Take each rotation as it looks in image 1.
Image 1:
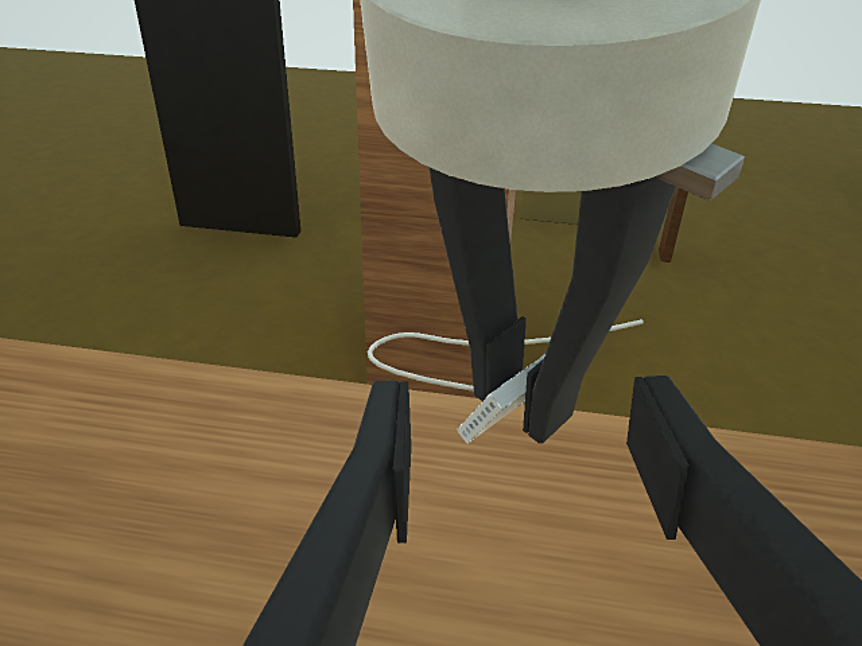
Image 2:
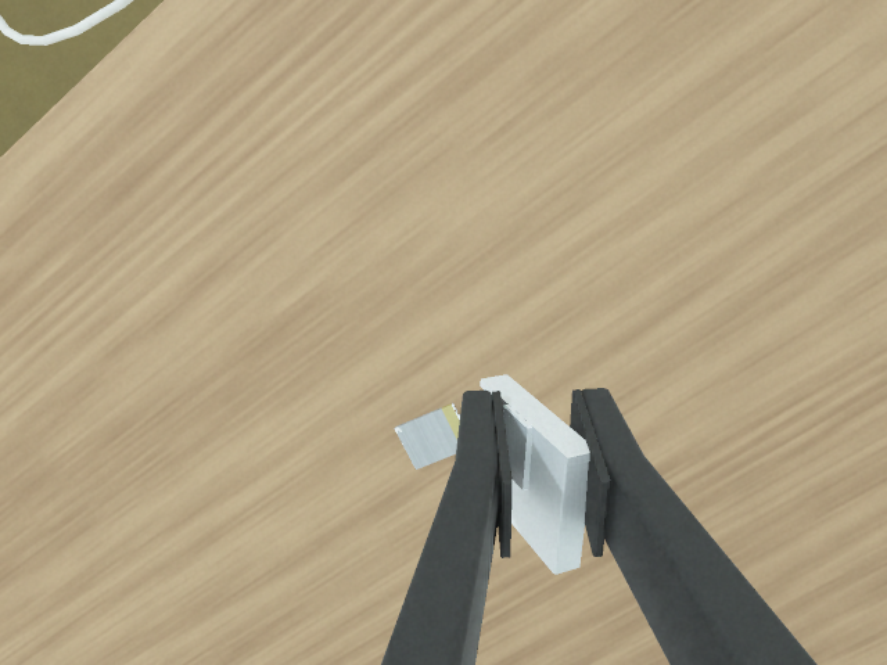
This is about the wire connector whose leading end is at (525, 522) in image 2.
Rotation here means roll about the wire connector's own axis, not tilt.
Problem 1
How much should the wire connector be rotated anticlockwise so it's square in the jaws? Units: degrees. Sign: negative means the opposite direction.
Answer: +24
